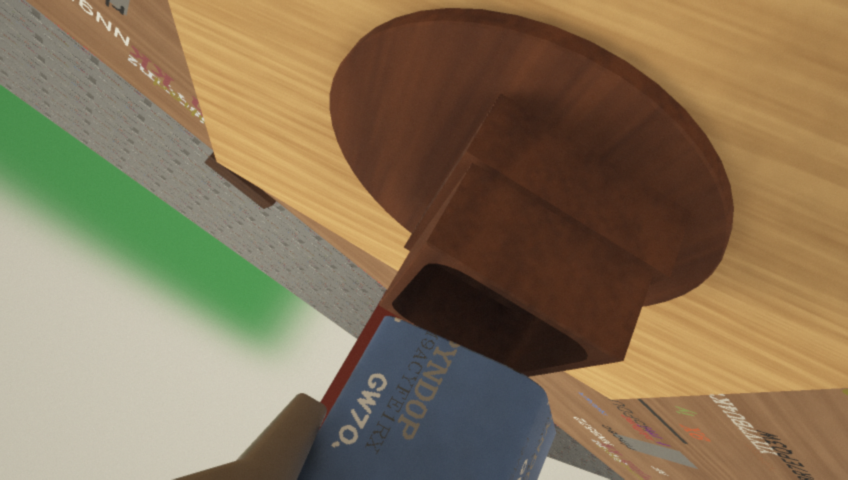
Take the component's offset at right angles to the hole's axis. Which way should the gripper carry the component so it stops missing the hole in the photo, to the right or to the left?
It should carry it to the left.
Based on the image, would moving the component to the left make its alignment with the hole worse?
No
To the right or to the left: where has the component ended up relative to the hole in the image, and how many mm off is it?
To the right, 5 mm
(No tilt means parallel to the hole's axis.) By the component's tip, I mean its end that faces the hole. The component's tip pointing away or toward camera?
toward
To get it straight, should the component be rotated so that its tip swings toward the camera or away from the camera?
Away from the camera
